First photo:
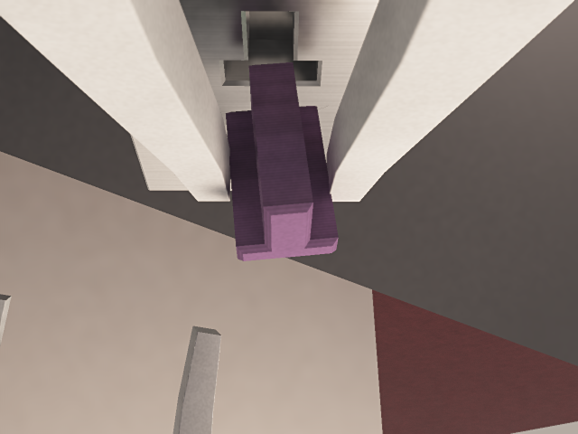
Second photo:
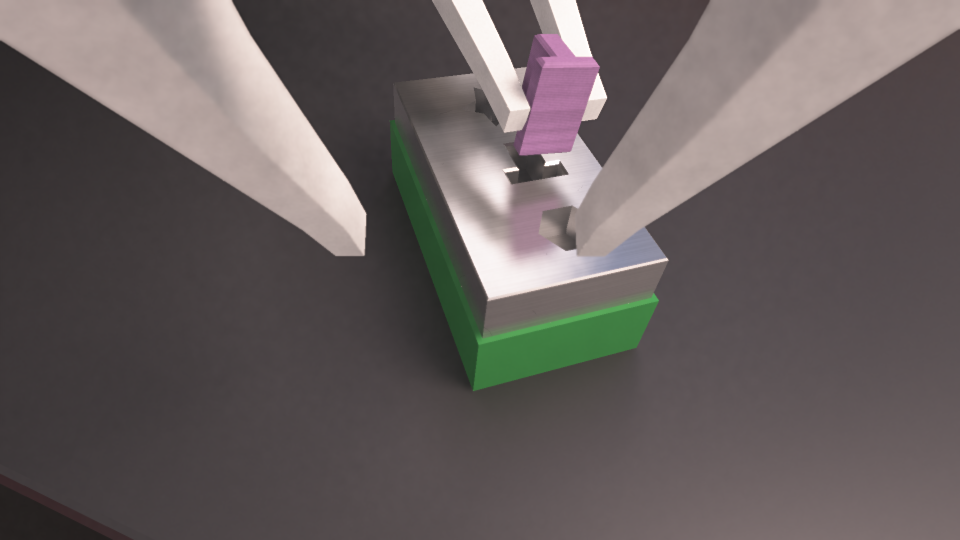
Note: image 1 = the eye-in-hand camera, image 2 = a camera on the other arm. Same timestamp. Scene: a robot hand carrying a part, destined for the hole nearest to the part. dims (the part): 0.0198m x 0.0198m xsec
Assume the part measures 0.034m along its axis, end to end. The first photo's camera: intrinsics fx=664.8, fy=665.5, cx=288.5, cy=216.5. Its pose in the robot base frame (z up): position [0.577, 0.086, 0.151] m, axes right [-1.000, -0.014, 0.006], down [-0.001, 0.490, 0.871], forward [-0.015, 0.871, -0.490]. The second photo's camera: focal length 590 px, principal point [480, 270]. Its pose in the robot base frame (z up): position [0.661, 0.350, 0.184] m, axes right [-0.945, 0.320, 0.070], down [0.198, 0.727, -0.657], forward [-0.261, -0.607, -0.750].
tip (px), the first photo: [270, 92]
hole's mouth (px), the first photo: [270, 51]
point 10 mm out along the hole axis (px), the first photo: [270, 87]
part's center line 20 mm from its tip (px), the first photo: [280, 171]
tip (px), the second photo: [533, 139]
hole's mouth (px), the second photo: [528, 159]
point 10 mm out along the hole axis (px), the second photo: [532, 137]
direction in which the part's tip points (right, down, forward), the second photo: [-0.17, 0.67, 0.72]
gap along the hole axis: 10 mm
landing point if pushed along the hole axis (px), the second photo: [530, 162]
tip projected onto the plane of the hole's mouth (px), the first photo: [271, 55]

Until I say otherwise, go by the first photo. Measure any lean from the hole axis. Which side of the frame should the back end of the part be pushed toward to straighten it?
Left

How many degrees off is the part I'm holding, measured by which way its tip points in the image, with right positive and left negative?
-5.8°

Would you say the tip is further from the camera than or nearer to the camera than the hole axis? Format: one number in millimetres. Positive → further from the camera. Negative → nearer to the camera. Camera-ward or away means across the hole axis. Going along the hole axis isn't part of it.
+1

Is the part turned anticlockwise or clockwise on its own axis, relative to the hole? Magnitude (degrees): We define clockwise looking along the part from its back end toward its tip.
0.0°

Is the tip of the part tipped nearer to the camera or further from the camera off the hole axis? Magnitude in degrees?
nearer, 0.2°

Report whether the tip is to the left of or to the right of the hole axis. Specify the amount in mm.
0 mm

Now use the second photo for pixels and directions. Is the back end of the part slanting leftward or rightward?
It slants rightward.

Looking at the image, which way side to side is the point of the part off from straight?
Left
